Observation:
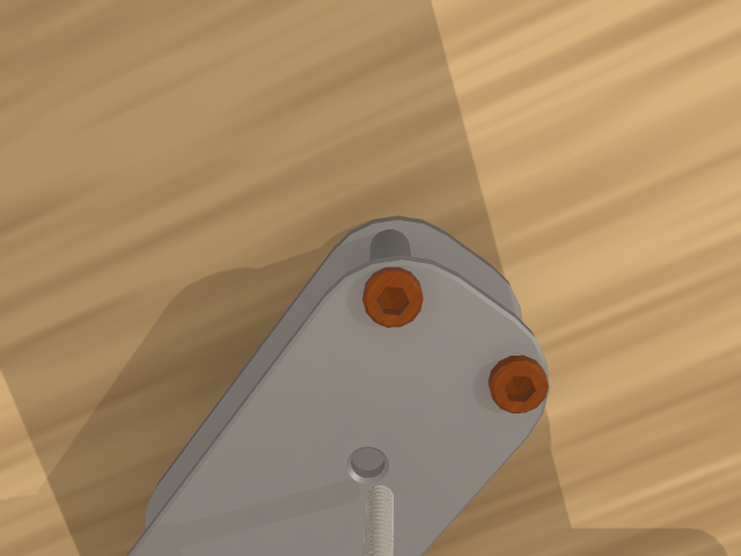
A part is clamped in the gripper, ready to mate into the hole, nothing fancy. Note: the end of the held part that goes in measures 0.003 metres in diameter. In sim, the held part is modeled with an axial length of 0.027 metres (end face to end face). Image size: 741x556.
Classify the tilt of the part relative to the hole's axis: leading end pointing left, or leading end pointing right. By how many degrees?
Right, 1.5°
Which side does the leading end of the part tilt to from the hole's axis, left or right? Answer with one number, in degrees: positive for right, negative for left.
1.5
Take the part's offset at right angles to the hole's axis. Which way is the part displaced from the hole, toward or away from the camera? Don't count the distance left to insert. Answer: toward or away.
away
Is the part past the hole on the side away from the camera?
Yes
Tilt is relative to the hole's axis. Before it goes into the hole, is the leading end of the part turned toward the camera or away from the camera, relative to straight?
away
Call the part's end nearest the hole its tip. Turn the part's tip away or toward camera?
toward
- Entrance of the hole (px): (367, 465)
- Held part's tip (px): (380, 496)
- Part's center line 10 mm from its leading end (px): (378, 546)
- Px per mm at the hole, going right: 8.9
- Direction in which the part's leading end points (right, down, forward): [0.03, -0.24, 0.97]
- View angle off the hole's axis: 31.1°
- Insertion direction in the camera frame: [0.01, -0.31, 0.95]
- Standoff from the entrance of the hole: 0.31 cm
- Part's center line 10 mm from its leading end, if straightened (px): (380, 554)
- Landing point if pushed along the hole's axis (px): (380, 480)
